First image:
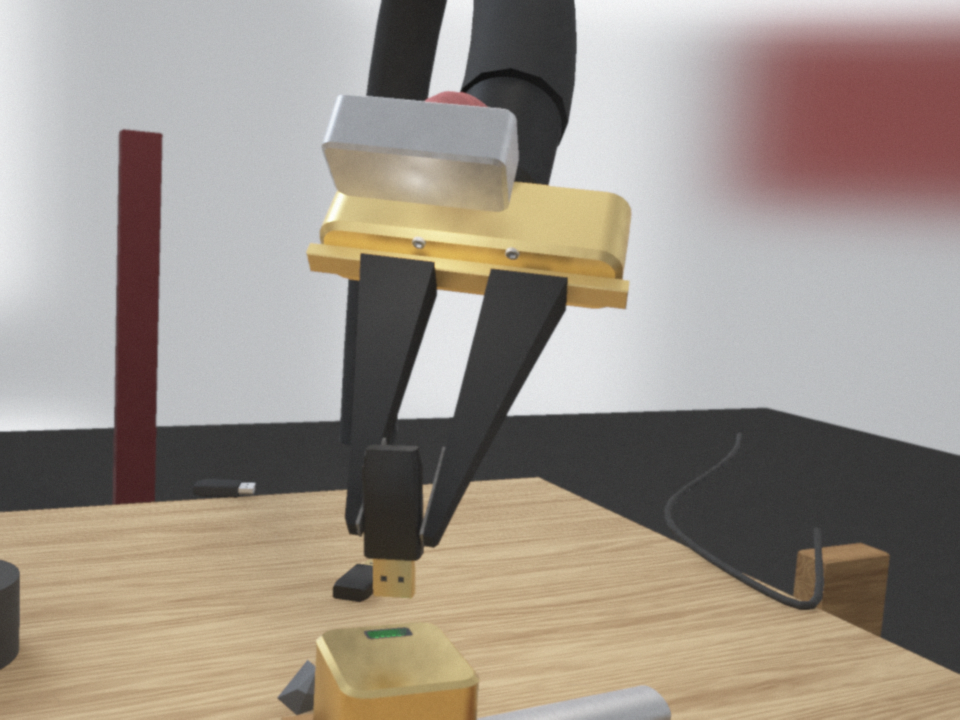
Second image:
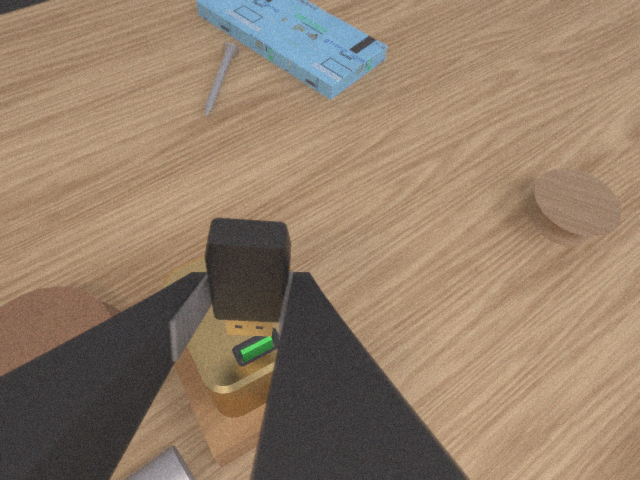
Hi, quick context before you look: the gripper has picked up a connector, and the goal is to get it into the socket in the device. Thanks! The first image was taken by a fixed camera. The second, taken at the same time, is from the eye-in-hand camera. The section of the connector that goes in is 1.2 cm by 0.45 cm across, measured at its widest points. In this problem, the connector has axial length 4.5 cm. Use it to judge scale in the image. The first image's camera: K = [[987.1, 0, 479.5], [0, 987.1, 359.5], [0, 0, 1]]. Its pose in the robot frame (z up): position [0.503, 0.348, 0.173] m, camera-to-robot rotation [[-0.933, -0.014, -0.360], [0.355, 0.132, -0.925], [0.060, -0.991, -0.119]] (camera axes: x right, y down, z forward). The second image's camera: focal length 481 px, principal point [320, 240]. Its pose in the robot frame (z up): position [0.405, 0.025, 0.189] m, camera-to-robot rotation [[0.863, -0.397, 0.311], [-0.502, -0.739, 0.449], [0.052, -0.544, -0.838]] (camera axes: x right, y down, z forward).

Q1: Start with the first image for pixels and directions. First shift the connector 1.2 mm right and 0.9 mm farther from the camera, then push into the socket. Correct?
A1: No. That move goes the wrong way. Swing the connector's rear end 4 deg right, pivoting on its bottom. Roll it 30 deg counterclockwise, as seen from its rear end. Shift the connector 1.2 mm left and 0.9 mm farther from the camera. Then slide it straight in.
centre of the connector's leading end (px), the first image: [394, 594]
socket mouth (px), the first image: [388, 633]
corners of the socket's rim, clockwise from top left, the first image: [366, 631], [405, 628], [410, 634], [370, 638]
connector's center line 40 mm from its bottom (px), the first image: [392, 464]
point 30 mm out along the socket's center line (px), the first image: [393, 536]
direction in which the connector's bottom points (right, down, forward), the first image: [0.00, 0.99, 0.13]
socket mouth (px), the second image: [257, 346]
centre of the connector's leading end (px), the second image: [250, 328]
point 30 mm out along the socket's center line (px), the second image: [250, 301]
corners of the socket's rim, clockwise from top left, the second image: [234, 349], [272, 330], [280, 343], [241, 363]
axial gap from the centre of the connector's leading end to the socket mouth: 12.4 mm
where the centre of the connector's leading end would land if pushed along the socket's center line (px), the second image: [253, 344]
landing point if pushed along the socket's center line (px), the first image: [392, 634]
